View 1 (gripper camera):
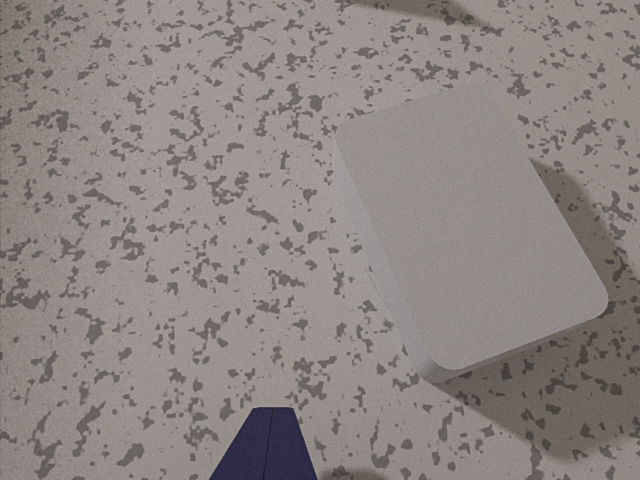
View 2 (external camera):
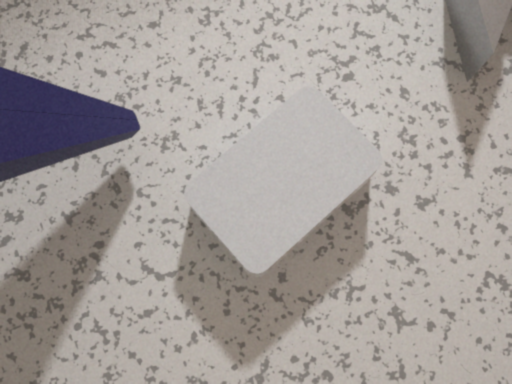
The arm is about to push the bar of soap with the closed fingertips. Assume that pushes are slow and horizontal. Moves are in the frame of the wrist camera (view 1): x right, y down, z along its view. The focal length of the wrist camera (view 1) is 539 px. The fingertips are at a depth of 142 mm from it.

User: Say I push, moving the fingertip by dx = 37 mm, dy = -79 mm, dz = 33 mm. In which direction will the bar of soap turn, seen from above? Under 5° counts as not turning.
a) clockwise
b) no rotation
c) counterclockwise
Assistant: a
